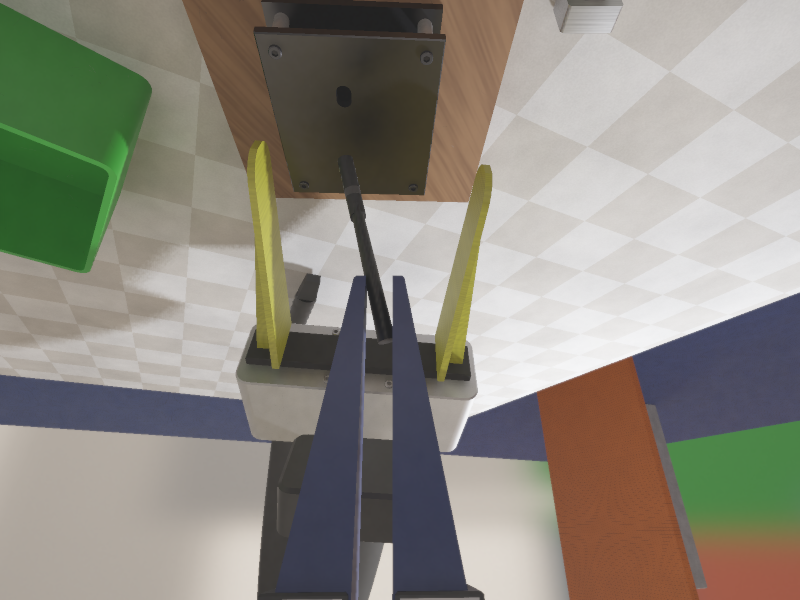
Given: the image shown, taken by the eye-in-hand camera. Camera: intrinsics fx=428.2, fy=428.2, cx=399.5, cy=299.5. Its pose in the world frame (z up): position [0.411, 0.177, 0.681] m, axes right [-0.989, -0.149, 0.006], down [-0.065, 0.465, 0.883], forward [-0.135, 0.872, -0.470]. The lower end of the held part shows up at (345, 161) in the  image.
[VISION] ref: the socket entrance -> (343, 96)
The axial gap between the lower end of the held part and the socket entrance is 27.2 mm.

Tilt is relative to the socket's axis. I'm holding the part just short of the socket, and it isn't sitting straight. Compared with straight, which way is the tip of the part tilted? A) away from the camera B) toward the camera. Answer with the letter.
B
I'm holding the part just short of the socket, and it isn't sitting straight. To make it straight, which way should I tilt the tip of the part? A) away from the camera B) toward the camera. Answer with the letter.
A
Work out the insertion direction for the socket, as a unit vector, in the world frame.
[0.00, 0.00, -1.00]
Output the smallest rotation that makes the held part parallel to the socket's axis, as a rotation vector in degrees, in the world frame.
[14, 15, 0]
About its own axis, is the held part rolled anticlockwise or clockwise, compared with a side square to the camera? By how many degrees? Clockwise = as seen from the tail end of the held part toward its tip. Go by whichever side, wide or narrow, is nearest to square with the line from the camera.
clockwise, 2.6 degrees
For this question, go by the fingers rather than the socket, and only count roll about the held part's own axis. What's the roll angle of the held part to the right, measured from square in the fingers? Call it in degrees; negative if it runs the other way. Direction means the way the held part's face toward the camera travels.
1.9
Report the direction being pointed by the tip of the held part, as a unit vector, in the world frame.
[0.26, -0.24, -0.93]
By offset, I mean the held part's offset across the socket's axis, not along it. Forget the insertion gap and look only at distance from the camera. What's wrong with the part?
Too far from the camera.
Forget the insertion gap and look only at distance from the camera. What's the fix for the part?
Move it toward the camera.
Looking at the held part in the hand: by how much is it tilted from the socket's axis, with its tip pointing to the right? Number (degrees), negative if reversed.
-15.6
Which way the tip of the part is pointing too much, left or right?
It points too much to the left.
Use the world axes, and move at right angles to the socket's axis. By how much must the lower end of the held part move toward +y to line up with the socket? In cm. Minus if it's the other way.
-0.3
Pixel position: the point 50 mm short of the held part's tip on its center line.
(379, 309)
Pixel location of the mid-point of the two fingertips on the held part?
(379, 281)
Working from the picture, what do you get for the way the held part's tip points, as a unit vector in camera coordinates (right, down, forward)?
[-0.23, -0.95, 0.19]
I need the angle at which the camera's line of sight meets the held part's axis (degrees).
59.8 degrees
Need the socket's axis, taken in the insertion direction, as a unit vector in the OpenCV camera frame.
[-0.01, -0.88, 0.47]
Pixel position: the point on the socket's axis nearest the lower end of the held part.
(339, 153)
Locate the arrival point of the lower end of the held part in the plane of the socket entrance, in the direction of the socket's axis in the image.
(349, 105)
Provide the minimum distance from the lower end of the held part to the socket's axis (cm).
0.4 cm
